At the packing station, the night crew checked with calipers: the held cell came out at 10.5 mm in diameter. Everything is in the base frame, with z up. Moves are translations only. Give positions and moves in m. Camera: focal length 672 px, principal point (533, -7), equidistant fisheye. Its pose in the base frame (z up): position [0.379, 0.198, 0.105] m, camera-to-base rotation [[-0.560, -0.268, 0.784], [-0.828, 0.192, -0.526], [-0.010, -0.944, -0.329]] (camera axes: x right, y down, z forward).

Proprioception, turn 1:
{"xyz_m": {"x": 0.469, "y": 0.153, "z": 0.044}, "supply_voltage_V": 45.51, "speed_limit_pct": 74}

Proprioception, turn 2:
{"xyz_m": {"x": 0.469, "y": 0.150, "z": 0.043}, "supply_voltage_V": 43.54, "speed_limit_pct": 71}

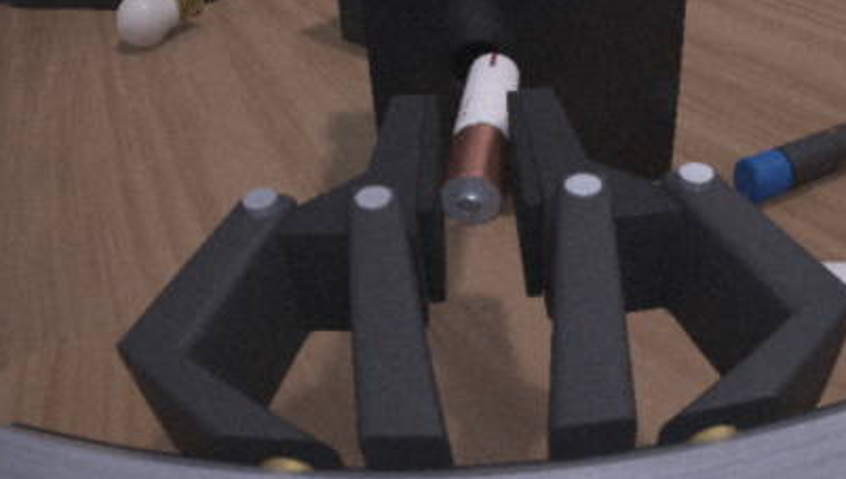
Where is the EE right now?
{"x": 0.469, "y": 0.150, "z": 0.043}
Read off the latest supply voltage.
43.54 V
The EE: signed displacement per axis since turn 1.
{"x": 0.000, "y": -0.003, "z": -0.001}
